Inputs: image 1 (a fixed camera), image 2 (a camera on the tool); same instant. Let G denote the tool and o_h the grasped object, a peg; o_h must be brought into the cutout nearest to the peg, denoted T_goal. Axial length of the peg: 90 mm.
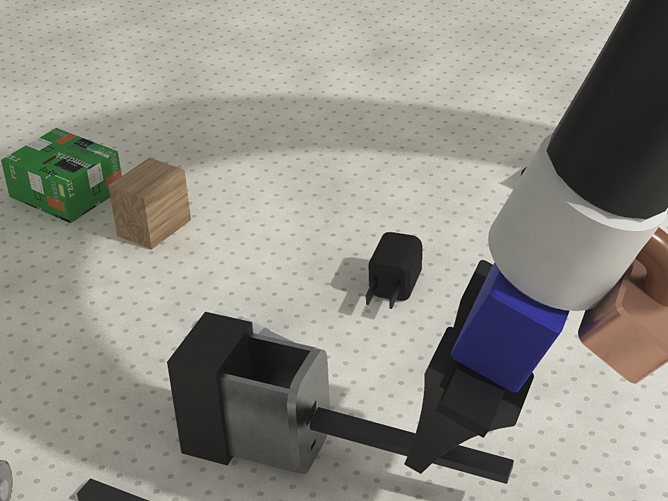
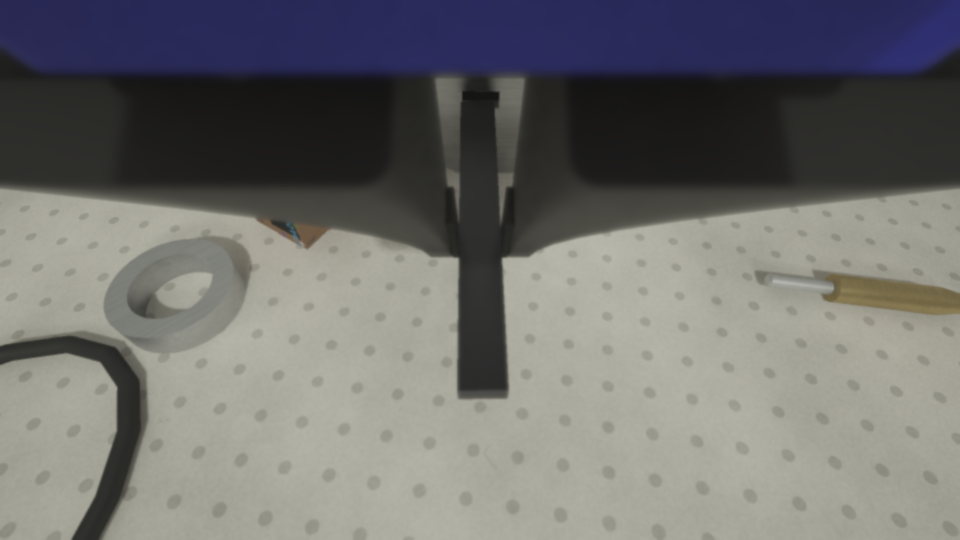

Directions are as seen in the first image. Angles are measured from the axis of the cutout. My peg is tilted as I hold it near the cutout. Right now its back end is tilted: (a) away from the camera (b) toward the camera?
a
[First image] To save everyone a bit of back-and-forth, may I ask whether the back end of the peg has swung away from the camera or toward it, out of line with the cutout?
Away
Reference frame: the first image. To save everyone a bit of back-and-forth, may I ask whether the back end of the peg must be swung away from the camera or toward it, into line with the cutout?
Toward
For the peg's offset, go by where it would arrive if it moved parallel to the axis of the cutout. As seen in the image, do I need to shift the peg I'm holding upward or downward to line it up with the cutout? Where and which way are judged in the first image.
upward
